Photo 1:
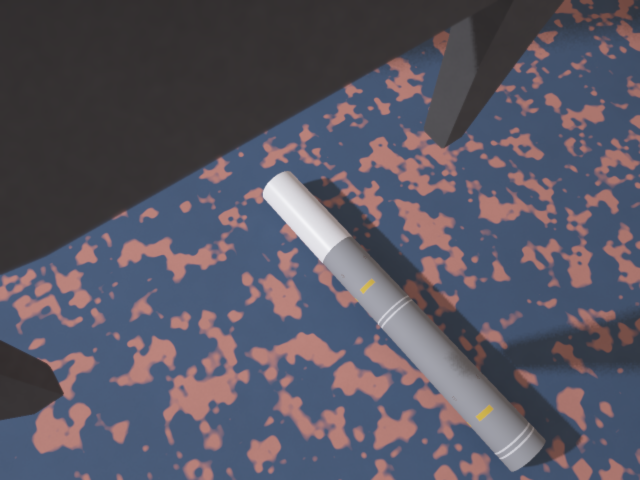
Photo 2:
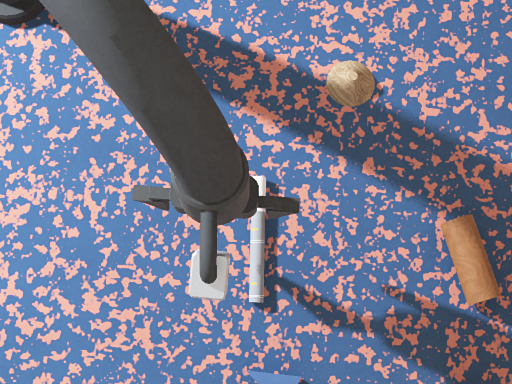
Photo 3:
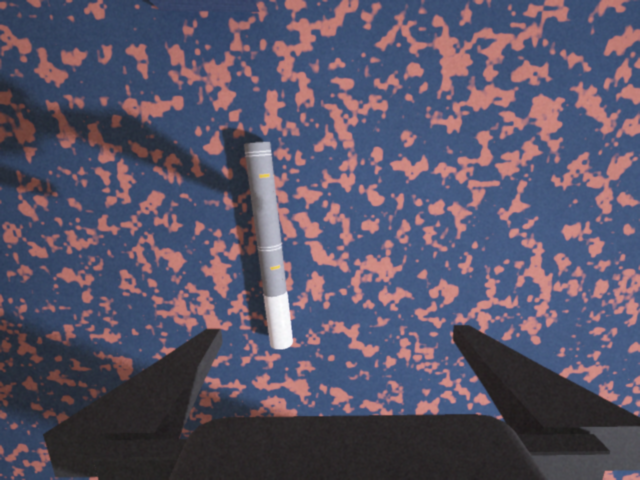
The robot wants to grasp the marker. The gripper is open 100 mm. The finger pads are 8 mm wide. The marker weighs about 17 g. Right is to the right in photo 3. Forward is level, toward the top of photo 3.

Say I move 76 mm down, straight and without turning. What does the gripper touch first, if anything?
Nothing

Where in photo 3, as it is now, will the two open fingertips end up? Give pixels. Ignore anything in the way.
(255, 272) and (407, 270)

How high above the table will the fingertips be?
18 mm

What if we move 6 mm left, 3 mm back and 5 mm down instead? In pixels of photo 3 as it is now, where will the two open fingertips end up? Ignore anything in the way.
(212, 335) and (435, 332)

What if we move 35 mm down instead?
(240, 299) and (427, 297)
